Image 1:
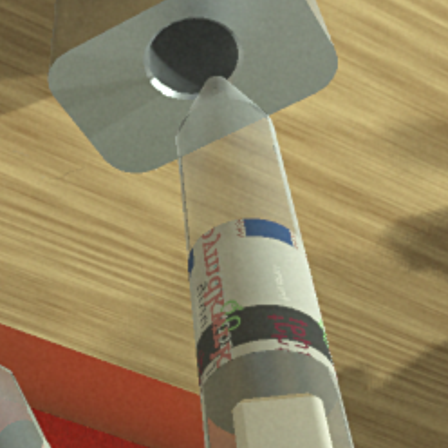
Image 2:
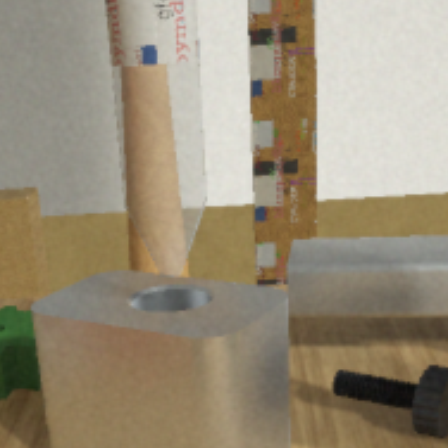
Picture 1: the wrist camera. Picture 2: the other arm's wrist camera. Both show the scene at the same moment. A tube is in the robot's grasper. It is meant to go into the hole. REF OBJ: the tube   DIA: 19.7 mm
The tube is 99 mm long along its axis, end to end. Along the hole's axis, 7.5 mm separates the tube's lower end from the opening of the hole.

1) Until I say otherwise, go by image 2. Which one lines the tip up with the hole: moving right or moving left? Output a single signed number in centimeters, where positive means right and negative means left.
-0.04

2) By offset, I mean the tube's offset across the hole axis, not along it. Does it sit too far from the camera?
No.

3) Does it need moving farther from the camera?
Yes.
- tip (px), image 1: [216, 85]
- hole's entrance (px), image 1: [193, 59]
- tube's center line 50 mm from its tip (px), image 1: [247, 265]
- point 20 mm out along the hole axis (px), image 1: [201, 116]
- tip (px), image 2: [171, 274]
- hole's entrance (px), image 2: [170, 297]
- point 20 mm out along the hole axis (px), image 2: [165, 219]
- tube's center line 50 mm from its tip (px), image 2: [155, 58]
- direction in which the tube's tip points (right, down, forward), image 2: [0.08, 0.91, 0.42]
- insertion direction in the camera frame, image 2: [0.08, 0.90, 0.42]
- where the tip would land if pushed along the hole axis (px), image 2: [173, 303]
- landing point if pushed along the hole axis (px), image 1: [212, 65]
